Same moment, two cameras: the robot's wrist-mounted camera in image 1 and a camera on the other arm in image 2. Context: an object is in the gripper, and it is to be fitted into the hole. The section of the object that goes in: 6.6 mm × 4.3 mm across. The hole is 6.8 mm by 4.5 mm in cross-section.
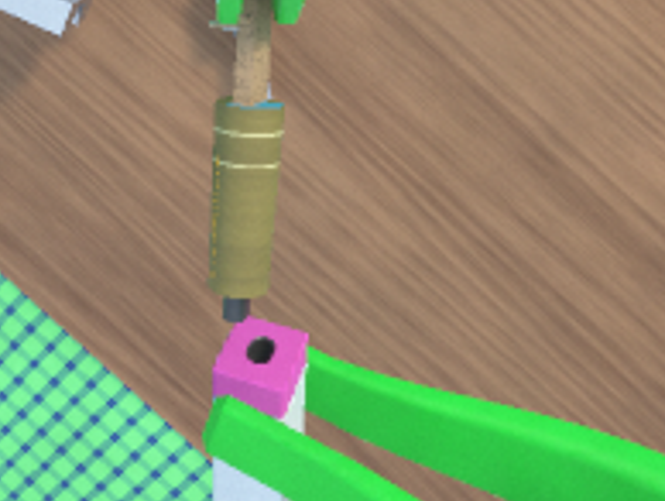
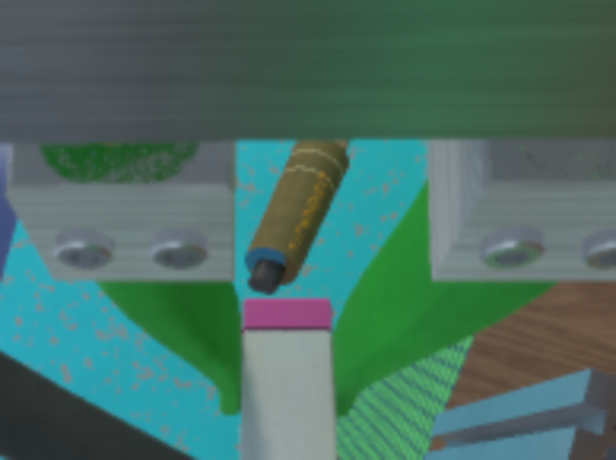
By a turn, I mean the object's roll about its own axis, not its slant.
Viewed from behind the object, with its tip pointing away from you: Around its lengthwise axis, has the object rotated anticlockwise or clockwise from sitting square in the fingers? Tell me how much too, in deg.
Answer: 22.1° clockwise
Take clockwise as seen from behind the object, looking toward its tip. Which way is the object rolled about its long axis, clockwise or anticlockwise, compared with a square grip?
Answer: clockwise
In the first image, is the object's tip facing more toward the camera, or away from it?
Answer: away
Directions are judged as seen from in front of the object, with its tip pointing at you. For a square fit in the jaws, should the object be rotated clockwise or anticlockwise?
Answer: clockwise
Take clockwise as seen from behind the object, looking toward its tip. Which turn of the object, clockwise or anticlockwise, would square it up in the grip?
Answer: anticlockwise
